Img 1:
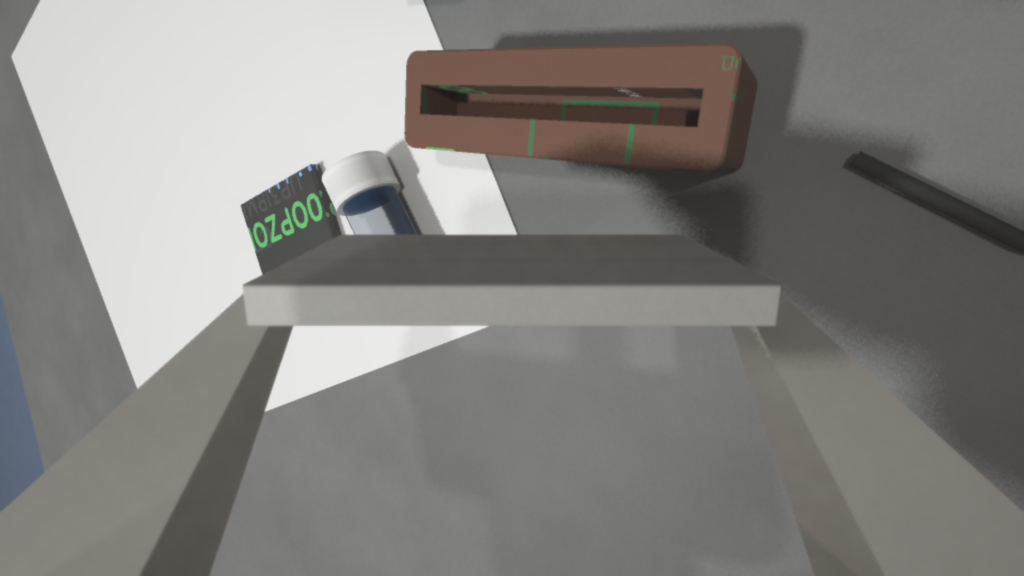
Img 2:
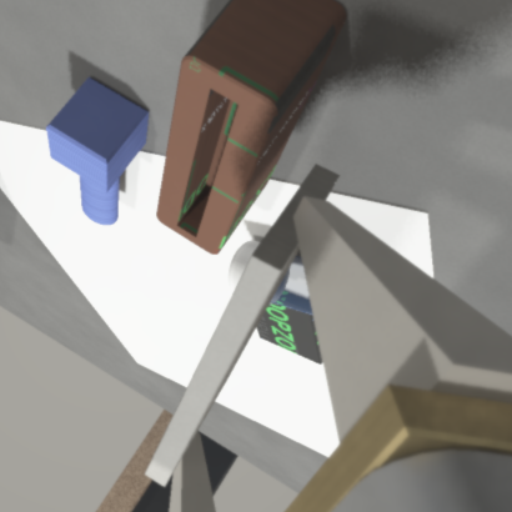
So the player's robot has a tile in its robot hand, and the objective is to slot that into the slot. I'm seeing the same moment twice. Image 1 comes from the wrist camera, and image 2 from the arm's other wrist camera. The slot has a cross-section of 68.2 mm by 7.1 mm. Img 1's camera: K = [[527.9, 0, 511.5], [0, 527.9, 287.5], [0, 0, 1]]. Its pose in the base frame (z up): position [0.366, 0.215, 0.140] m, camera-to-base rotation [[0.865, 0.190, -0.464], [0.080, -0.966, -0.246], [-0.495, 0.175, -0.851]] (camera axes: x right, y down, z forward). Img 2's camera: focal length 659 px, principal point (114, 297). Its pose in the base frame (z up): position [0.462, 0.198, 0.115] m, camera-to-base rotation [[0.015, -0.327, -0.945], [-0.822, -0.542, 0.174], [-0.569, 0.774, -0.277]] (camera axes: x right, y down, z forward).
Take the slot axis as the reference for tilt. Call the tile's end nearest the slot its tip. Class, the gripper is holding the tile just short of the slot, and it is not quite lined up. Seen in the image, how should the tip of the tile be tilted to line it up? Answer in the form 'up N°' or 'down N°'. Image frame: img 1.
down 2.3°
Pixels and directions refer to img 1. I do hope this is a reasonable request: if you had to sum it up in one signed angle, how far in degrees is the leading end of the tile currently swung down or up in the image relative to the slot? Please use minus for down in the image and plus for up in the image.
+2.3°
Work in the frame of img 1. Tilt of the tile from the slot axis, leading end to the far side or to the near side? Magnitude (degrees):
far side, 29.7 degrees
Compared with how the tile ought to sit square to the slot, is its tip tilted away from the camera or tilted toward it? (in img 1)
Away from the camera
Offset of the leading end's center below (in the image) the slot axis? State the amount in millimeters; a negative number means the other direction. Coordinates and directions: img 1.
29.5
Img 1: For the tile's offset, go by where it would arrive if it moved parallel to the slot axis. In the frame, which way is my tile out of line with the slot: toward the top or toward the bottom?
bottom
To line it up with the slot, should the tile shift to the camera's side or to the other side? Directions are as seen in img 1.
the other side
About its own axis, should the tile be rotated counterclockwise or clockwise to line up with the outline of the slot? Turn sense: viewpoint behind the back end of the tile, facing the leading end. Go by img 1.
clockwise
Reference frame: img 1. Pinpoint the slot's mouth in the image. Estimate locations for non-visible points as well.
(541, 103)
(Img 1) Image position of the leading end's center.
(512, 247)
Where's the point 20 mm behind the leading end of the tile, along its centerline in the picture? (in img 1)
(512, 270)
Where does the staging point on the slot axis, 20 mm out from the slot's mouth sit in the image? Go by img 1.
(494, 90)
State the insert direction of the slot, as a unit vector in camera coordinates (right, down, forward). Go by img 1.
[0.49, -0.18, 0.85]
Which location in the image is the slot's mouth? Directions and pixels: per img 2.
(201, 176)
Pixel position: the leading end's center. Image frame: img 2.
(265, 287)
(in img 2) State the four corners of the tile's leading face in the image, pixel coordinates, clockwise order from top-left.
(316, 163), (340, 174), (227, 381), (209, 370)
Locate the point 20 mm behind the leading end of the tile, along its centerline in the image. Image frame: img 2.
(235, 334)
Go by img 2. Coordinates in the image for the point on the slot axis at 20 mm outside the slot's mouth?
(159, 233)
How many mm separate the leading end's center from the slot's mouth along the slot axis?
19.9 mm
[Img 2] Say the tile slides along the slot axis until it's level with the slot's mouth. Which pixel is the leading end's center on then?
(306, 224)
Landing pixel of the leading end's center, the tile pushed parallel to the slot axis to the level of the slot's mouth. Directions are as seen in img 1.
(555, 238)
